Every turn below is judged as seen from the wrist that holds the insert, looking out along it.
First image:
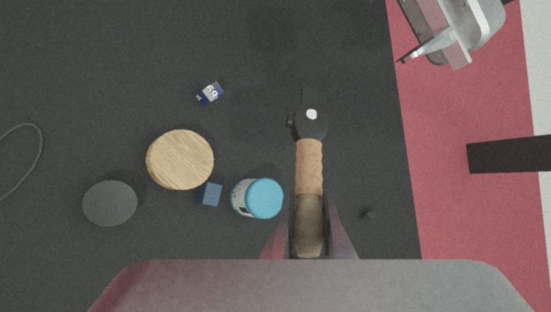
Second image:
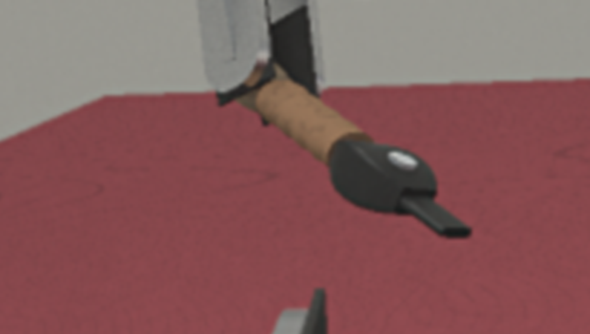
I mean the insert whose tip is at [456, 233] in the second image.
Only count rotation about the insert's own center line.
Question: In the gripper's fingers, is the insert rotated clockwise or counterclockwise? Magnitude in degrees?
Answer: 14° clockwise
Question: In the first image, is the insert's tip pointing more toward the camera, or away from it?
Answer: away
